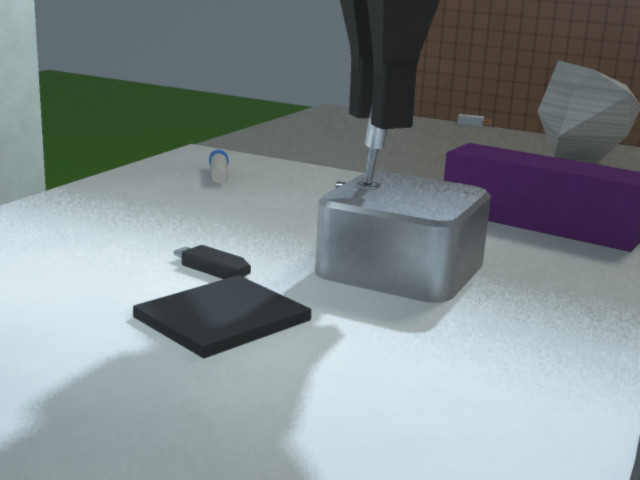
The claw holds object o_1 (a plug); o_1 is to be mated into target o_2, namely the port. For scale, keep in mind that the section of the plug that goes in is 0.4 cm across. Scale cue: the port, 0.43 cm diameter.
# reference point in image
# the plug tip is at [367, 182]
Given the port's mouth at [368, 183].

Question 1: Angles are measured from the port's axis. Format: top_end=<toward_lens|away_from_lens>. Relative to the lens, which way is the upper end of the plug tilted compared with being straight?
top_end=toward_lens

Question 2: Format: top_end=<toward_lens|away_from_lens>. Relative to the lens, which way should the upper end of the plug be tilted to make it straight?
top_end=away_from_lens

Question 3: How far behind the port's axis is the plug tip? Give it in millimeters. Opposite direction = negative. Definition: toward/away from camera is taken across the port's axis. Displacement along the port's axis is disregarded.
+0.4

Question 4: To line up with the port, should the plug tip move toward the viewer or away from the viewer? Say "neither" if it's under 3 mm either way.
neither

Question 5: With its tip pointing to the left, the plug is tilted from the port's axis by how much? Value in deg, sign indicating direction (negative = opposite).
+6
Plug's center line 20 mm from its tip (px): [375, 140]
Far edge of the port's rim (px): [368, 182]
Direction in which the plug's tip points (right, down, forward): [-0.13, 0.83, 0.54]
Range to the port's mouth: 36.7 cm
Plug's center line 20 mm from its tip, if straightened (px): [370, 135]
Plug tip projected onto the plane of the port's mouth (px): [367, 183]
